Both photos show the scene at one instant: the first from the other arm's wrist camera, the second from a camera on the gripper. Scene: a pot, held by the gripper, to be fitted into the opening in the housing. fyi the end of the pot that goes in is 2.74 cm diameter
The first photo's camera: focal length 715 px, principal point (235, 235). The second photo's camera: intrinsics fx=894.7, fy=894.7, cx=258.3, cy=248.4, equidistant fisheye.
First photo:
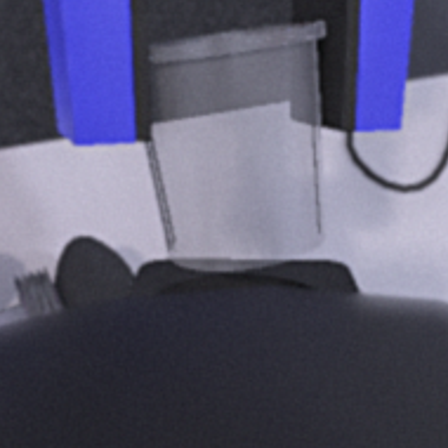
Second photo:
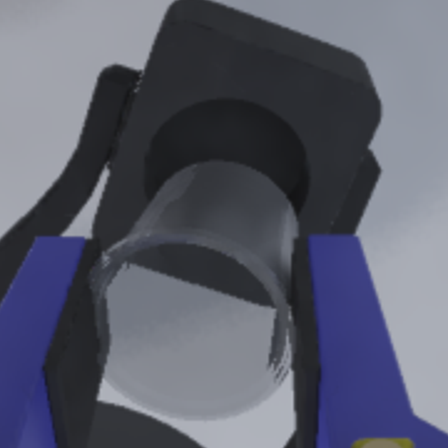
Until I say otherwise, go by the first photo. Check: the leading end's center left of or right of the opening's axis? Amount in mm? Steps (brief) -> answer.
Leading end at (247, 241), opening at (239, 301)
Gap along the axis ≈ 12.6 mm
Pushed straight in, it lands at (247, 310)
Its miss has a component of 7.8 px right
Scale that way ≈ 5.56 px/mm
Offset = 7.8 / 5.56 = 1.4 mm
Final answer: 1.4 mm right

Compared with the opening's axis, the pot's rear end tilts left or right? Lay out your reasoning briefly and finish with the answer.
Leading end at (247, 241)
30 mm back along its center line: (222, 64)
If it were straight, that would be at (247, 62)
The difference has a component of 25.3 px left
At about 6.24 px/mm, that's 25.3 / 6.24 = 4.1 mm
Its rear end leans asin(4.1 / 30) = 8° that way, so its leading end points right
Final answer: Left

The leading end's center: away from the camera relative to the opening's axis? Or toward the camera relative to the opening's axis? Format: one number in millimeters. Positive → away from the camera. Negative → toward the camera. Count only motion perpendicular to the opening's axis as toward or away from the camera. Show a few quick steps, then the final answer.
The first photo: leading end at (247, 241), opening at (239, 301)
The second photo: leading end at (223, 230), opening at (226, 177)
Let g be the gap along the axis, d the offset away from the first photo's camera, and s the offset to the right in the first photo
s ≈ 1.4 mm
In the first photo it looks 10.2 mm out along the axis: 0.94 g + 0.35 d = 10.2
In the second photo it looks 9.6 mm out along the axis: 0.41 g - 0.88 d + 0.25 s = 9.6
Solving: g = 12.6 mm, d = -4.6 mm
Final answer: -4.6
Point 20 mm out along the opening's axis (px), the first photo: (239, 194)
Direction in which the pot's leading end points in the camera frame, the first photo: [0.14, 0.95, 0.29]
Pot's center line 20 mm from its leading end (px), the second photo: (202, 285)
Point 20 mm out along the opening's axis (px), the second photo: (223, 225)
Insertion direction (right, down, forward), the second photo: [0.00, -0.48, 0.88]
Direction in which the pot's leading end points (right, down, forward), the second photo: [0.13, -0.46, 0.88]
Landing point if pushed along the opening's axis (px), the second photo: (225, 200)
